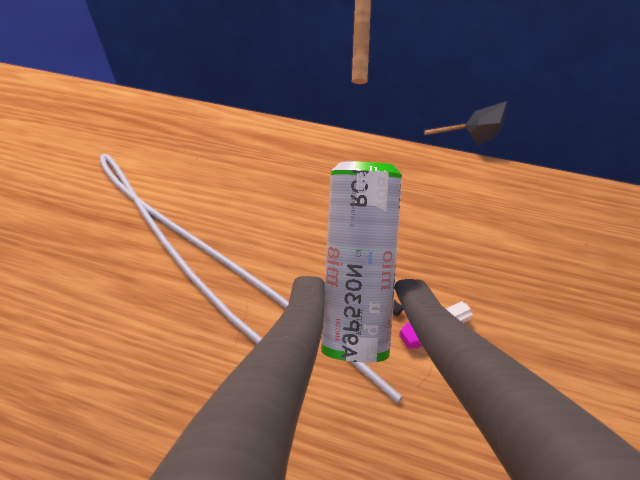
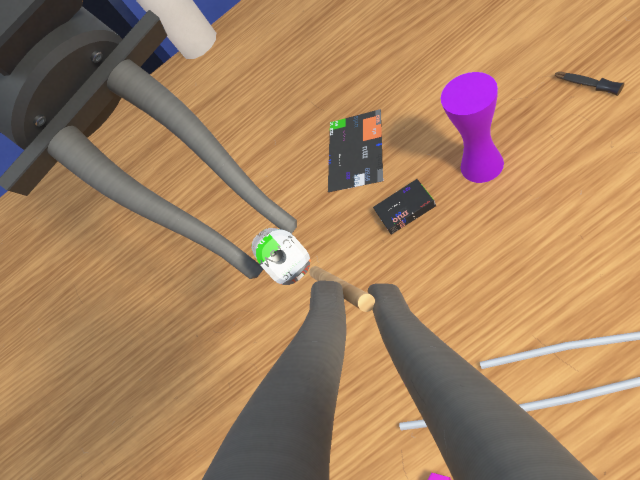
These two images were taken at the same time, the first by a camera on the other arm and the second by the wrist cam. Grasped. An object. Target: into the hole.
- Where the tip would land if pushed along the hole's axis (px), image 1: [354, 167]
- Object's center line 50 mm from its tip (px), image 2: [361, 300]
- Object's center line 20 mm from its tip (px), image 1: [363, 2]
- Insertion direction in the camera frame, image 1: [-0.05, 1.00, 0.08]
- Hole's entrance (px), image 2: [279, 257]
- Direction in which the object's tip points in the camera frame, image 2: [-0.23, -0.06, 0.97]

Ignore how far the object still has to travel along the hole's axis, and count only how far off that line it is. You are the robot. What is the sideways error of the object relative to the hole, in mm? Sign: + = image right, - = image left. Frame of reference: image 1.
-4.3 mm

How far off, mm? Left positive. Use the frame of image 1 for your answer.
4.3 mm

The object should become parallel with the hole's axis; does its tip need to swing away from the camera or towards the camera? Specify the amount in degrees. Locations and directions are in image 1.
Away, 2.4 degrees
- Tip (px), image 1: [359, 81]
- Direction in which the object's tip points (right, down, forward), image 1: [-0.04, 1.00, 0.04]
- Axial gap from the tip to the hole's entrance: 22.0 mm
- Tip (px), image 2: [315, 272]
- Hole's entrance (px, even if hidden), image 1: [371, 165]
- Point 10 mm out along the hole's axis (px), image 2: [281, 259]
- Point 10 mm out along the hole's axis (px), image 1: [374, 122]
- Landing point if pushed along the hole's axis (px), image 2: [305, 265]

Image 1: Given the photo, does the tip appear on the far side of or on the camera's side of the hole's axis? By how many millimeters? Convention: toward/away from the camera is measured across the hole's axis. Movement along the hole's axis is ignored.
Far side, 9.5 mm

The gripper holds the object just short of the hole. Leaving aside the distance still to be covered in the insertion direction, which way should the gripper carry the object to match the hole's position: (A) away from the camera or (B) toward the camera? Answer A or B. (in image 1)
B

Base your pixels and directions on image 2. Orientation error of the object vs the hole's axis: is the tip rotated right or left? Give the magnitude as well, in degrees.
Left, 2.4 degrees
